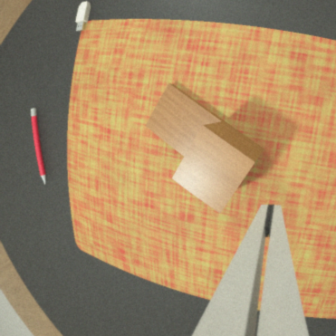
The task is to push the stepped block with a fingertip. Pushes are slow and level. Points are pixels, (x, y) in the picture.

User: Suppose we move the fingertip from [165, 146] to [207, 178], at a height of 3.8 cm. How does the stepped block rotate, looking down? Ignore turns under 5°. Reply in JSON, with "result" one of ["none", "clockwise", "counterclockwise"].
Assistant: {"result": "counterclockwise"}
